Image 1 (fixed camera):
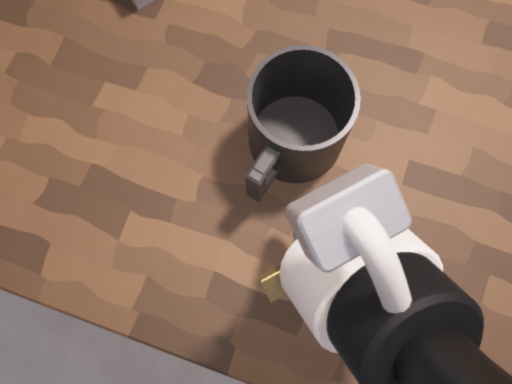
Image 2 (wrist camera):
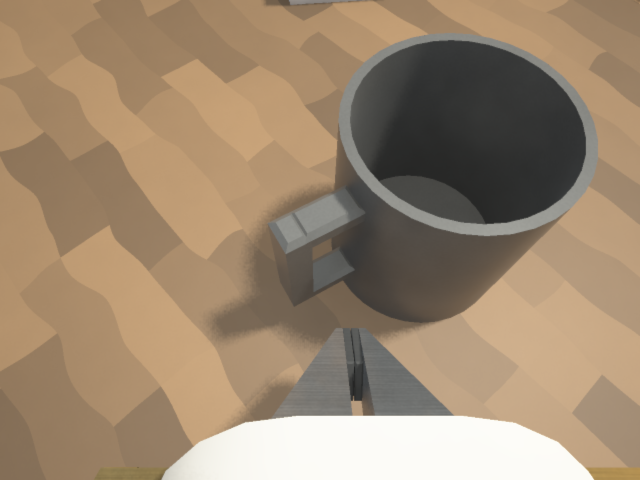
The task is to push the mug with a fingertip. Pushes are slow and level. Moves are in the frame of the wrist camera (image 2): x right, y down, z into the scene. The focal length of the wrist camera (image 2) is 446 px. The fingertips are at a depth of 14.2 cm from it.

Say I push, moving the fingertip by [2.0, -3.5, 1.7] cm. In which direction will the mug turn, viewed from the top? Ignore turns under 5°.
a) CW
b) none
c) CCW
b
